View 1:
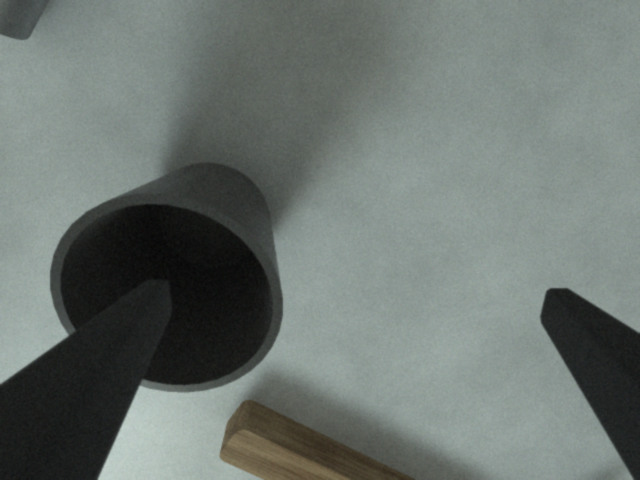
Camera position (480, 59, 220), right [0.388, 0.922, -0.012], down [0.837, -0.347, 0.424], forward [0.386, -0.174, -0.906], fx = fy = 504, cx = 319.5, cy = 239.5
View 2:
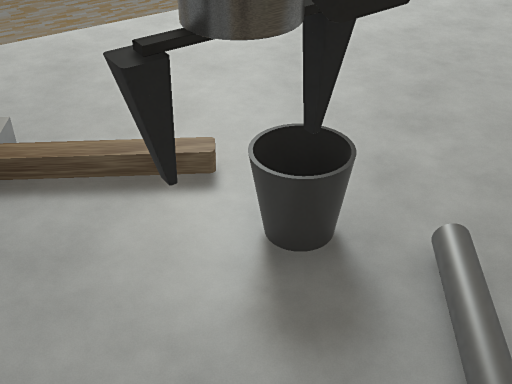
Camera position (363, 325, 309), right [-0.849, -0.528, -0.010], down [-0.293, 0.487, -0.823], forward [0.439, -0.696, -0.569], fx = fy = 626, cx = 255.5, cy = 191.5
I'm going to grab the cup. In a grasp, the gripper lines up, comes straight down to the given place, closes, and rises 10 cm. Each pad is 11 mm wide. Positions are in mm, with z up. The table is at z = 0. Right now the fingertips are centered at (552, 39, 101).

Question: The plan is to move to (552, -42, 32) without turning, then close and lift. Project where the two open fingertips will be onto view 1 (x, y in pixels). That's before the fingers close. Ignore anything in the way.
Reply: (53, 274) and (293, 279)

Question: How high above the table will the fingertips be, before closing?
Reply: 32 mm

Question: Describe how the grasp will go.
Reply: It's held firmly, and lifts cleanly.

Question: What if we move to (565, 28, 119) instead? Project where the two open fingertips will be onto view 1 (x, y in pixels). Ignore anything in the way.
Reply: (140, 388) and (542, 396)

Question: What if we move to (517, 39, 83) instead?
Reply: (125, 164) and (491, 172)

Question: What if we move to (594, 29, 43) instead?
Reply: (241, 312) and (489, 317)

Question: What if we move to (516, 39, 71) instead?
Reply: (139, 152) and (479, 159)

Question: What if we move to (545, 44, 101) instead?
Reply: (176, 271) and (558, 279)

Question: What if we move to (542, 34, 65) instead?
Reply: (173, 223) and (480, 229)
